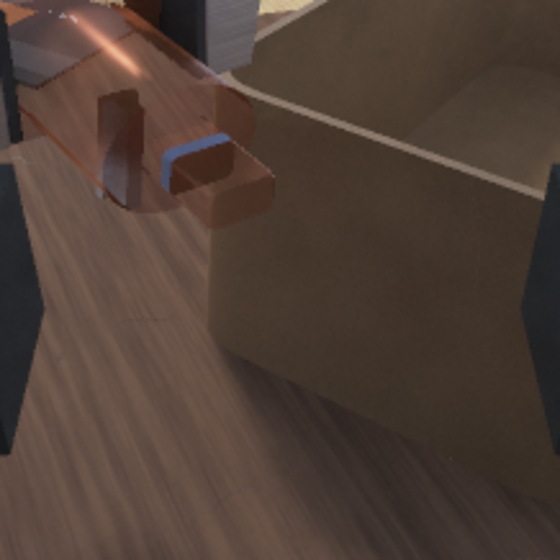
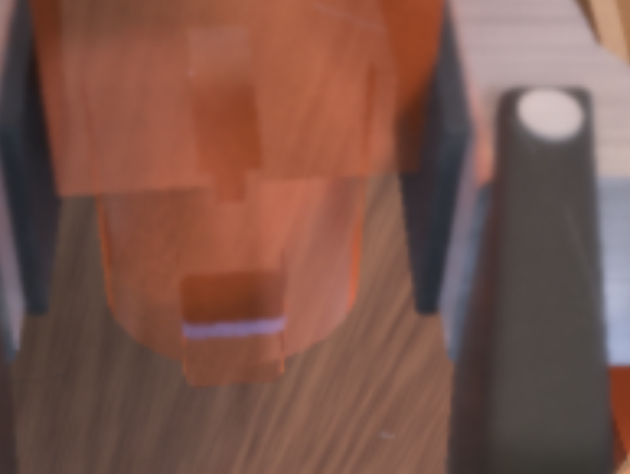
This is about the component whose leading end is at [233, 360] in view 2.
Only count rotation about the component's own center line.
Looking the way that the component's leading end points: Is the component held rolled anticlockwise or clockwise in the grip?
Anticlockwise
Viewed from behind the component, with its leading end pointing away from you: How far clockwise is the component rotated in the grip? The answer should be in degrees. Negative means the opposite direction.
-5
